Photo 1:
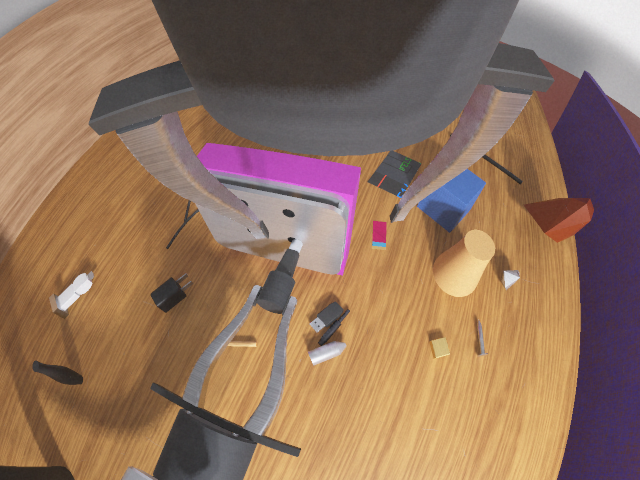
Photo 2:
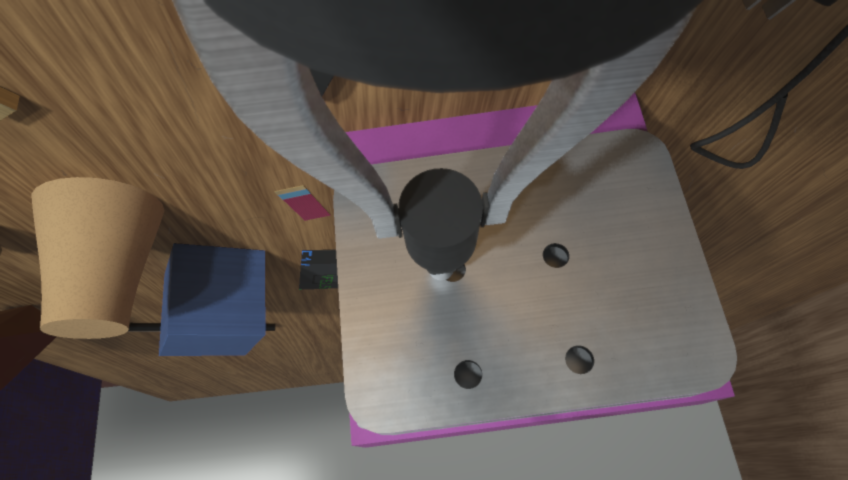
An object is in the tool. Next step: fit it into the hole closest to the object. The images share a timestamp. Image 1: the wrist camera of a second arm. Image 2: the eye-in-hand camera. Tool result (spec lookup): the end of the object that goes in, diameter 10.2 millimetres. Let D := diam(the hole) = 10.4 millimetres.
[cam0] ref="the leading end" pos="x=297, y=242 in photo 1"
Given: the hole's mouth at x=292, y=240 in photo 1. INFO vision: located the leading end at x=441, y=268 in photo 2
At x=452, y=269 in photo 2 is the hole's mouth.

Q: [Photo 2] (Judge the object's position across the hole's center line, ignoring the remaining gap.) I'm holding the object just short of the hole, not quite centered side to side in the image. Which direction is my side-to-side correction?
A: Rightward.
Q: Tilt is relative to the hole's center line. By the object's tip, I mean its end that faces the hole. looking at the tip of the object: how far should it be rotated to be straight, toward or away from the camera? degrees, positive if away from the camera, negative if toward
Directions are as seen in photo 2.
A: -5°
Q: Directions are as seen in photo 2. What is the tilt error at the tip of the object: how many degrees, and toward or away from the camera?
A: 5° away from the camera
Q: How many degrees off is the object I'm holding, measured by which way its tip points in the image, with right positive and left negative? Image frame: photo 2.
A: -2°
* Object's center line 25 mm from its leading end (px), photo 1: x=287, y=265
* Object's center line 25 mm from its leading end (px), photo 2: x=440, y=249
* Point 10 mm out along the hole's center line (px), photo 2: x=452, y=260
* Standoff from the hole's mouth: 0.5 mm
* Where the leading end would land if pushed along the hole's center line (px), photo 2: x=441, y=268
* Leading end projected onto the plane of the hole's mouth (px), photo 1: x=297, y=242
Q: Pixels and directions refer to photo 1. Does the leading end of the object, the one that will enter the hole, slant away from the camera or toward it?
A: away
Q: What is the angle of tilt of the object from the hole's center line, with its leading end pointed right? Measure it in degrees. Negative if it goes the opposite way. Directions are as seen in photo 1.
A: +3
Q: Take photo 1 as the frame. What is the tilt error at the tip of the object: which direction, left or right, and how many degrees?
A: Right, 3°
